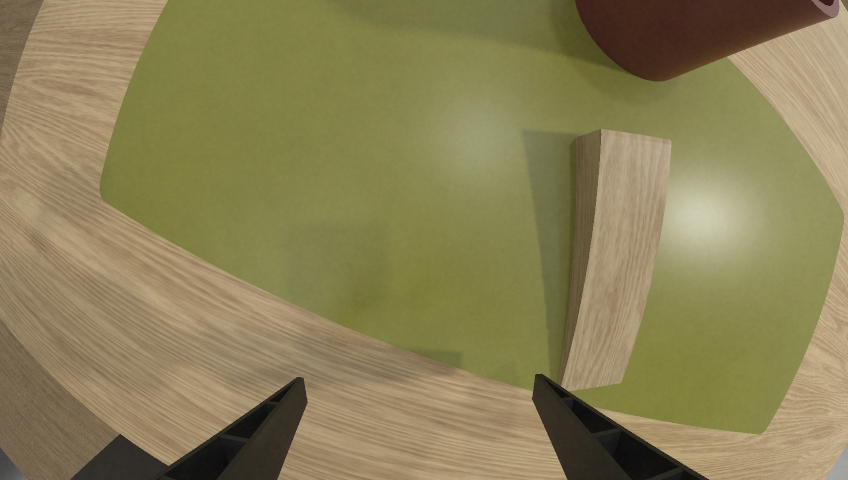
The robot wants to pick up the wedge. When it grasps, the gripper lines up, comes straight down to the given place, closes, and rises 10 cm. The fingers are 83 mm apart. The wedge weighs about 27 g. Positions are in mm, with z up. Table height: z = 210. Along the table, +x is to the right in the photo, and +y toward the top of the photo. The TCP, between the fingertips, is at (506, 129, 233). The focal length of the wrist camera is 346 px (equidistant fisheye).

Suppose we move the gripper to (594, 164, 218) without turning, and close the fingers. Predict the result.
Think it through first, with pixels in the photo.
Open fingertips: (541, 287) and (696, 276)
Their height above the table: 8 mm
Way in: clear.
The fingers overlap it by 5 mm from their tips.
Width at the pads: 33 mm
Once gripped, the pads press on it about 5° from head-on.
Weight: about 27 g
Center of mass: (617, 241), 17 mm horizontally from the middle of where it's gripped
The pads can hold that.
Answer: It's held firmly, and lifts cleanly.

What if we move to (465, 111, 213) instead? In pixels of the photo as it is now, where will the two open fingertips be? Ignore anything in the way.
(241, 392) and (421, 403)
